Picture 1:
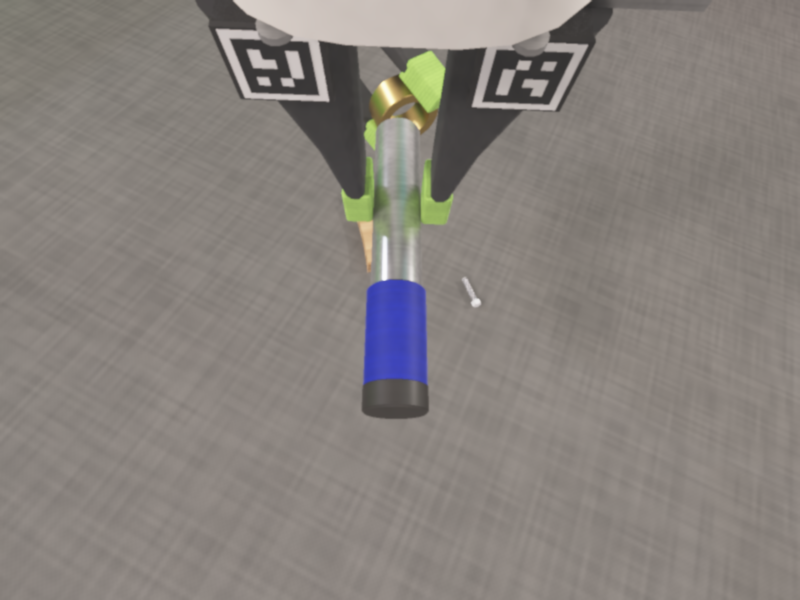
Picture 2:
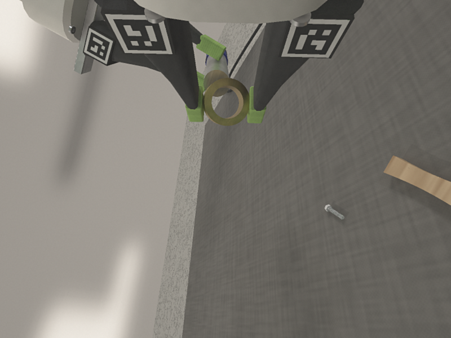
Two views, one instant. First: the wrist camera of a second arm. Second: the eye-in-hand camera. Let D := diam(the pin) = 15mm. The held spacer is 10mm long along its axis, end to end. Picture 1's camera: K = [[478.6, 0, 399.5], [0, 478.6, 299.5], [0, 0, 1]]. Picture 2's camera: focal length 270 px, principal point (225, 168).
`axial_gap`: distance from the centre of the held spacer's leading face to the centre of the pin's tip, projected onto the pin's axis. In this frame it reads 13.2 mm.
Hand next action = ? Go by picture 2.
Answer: Tilt the held spacer's rear end 9° left and 20° to the far side, pivoting on its leading end. Move the held spacer 3.8 mm left and 6.8 mm to the near side. Then guide it straight on.
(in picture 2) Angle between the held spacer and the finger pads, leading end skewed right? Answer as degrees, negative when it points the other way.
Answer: -10
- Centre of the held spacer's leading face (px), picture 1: (408, 120)
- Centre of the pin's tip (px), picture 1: (397, 134)
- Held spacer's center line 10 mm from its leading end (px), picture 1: (398, 99)
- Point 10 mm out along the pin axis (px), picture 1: (397, 112)
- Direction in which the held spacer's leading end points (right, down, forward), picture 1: [0.36, 0.87, -0.34]
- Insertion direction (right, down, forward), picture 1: [-0.01, 0.91, -0.41]
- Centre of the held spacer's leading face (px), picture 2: (224, 103)
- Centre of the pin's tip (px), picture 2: (216, 83)
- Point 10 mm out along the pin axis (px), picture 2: (216, 88)
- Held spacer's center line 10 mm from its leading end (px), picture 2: (227, 102)
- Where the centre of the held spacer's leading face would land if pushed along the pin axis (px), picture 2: (223, 95)
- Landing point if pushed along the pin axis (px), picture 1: (409, 148)
